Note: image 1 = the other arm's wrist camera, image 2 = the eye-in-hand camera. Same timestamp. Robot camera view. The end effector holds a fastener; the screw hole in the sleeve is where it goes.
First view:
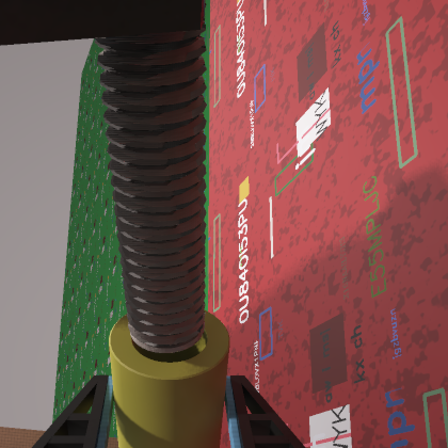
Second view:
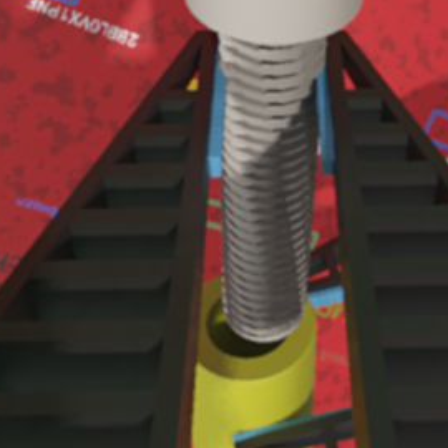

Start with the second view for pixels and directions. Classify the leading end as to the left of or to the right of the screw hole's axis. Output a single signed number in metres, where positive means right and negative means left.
0.0039
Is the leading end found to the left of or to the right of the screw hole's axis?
right
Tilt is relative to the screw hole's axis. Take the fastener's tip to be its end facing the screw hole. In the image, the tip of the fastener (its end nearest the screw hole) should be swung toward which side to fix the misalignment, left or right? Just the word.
right
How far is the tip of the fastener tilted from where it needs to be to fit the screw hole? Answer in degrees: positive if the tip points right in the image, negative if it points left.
-2°
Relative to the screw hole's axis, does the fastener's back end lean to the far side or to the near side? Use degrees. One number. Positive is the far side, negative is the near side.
-2
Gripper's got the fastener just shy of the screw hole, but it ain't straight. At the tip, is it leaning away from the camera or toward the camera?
Away
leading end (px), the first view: (167,329)
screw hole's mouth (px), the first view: (169,337)
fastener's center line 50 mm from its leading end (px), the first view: (155,132)
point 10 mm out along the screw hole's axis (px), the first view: (169,307)
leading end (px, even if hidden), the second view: (264,307)
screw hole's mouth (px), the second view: (248,321)
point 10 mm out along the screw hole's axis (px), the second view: (247,295)
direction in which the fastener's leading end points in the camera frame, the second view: [-0.04, 0.79, 0.61]
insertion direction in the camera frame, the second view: [-0.01, 0.81, 0.58]
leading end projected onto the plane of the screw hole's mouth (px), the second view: (264,321)
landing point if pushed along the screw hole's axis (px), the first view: (167,346)
